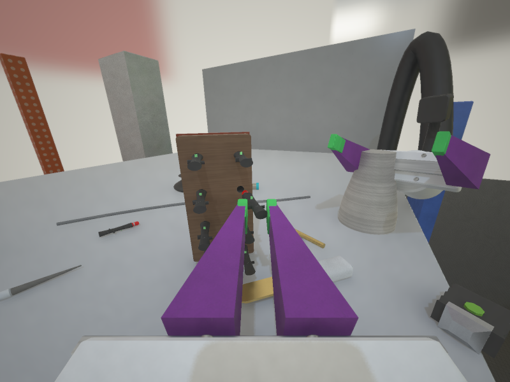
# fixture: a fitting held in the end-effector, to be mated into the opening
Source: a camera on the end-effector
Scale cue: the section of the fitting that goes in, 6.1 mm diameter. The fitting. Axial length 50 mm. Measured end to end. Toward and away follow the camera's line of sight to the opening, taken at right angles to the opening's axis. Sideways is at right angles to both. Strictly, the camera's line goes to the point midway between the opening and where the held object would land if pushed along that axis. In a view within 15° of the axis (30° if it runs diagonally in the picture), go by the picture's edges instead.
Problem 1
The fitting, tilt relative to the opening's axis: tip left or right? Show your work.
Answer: Tip at (244, 192)
50 mm back along its center line: (261, 214)
If it were straight, that would be at (256, 215)
The difference has a component of 5.0 px right
At about 1.37 px/mm, that's 5.0 / 1.37 = 3.6 mm
Its back end leans asin(3.6 / 50) = 4° that way, so its tip points left
Answer: left
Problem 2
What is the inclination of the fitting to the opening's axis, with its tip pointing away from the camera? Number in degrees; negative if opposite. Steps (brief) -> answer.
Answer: If it were straight, the fitting would be seen about 22° from end-on
It's seen about 24° from end-on
Its back end leans 24 - 22 = 2° away from the camera, so its tip points toward the camera
Answer: -2
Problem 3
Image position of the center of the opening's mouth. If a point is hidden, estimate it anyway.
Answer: (240, 189)
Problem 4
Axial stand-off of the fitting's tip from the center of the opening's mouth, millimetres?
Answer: Hard to tell from this far: roughly 0 to 15 mm. A closer look would help.
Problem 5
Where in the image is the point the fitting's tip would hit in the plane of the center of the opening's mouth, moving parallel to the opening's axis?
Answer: (242, 188)
